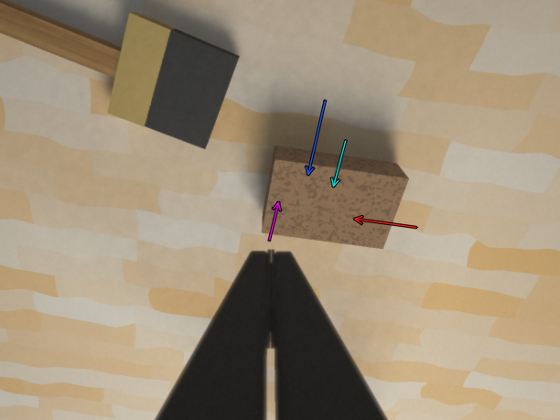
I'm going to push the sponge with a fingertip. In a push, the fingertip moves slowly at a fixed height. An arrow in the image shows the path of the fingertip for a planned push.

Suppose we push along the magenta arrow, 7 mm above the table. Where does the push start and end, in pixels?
From (269, 240) to (278, 202)

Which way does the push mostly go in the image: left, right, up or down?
up

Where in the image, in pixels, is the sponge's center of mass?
(329, 198)

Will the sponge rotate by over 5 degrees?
Yes.
